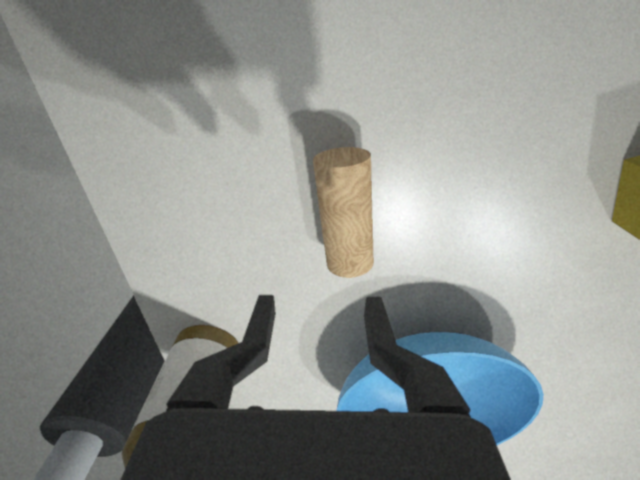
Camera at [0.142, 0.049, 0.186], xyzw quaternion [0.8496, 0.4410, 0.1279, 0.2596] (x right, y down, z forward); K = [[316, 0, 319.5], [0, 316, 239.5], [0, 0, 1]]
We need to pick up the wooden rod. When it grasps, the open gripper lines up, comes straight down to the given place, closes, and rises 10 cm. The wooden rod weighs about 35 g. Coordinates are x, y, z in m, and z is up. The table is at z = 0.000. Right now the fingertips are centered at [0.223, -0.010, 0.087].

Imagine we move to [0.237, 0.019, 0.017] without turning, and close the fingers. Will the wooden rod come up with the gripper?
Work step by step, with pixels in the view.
Open fingertips: [341, 215] and [405, 216]
Their height above the table: 0.017 m
Way in: a finger hits the wooden rod at [343, 219].
Answer: No
